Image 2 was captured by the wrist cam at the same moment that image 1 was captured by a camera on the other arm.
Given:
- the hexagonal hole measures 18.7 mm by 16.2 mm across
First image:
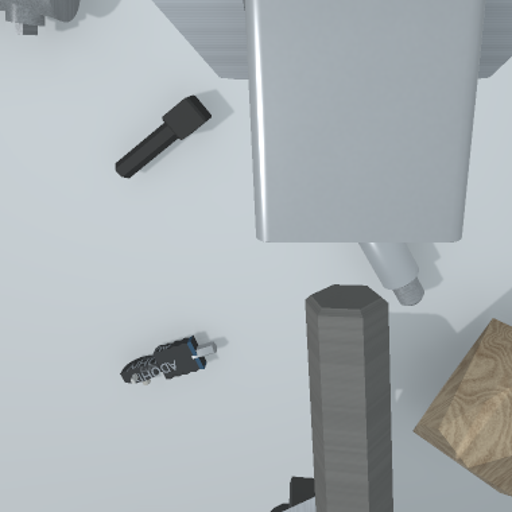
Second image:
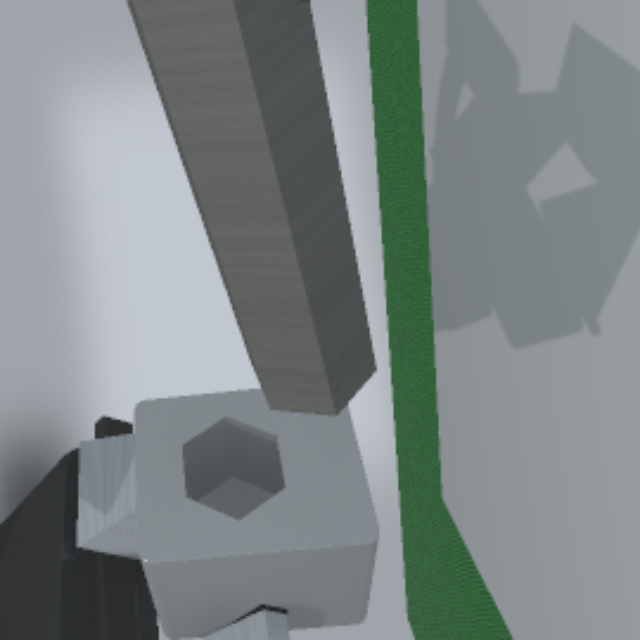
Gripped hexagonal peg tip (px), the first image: [345, 296]
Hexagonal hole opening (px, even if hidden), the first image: [353, 202]
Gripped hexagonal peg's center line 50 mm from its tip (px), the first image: [353, 502]
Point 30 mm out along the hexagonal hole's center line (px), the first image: [350, 351]
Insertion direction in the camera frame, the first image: [0.00, -0.95, -0.31]
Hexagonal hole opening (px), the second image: [232, 465]
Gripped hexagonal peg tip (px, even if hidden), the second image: [312, 370]
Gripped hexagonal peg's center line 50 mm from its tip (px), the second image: [238, 91]
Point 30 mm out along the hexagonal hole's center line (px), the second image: [221, 360]
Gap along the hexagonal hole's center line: 25.8 mm
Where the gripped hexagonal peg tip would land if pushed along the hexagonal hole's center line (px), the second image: [310, 460]
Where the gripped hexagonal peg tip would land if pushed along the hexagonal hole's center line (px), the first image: [347, 180]

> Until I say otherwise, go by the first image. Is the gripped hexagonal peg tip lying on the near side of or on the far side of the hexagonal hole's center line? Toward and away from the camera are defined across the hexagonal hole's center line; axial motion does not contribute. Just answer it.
Far side

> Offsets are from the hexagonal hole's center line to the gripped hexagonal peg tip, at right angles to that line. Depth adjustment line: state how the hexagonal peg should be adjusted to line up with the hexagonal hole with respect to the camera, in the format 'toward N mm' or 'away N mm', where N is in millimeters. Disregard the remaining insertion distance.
toward 12.9 mm

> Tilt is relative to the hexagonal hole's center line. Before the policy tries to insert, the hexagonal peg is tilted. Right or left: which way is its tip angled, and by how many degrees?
Left, 3 degrees

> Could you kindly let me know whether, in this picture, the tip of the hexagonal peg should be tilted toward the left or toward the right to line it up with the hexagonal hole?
The tip should be tilted toward the right.

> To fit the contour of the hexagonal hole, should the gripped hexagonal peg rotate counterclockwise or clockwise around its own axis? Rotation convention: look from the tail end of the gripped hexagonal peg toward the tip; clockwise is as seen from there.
Clockwise

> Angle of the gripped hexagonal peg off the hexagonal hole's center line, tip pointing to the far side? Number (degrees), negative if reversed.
9
